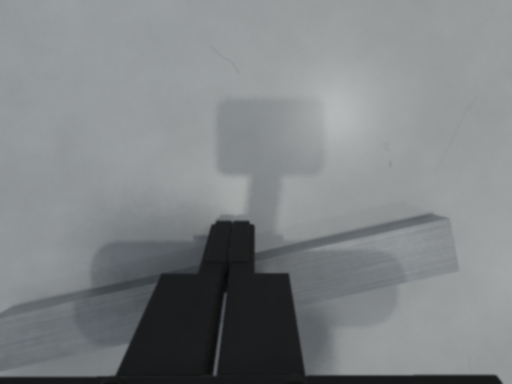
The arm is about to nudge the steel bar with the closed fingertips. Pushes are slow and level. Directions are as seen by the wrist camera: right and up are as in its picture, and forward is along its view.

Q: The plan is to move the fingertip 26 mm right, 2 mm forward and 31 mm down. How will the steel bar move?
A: It slides, and turns clockwise by about 20° (seen from above).

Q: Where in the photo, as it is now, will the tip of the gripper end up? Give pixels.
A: (292, 304)

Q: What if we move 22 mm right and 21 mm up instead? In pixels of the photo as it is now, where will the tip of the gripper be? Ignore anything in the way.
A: (284, 186)

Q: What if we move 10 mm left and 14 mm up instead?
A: (210, 201)

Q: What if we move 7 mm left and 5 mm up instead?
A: (216, 224)
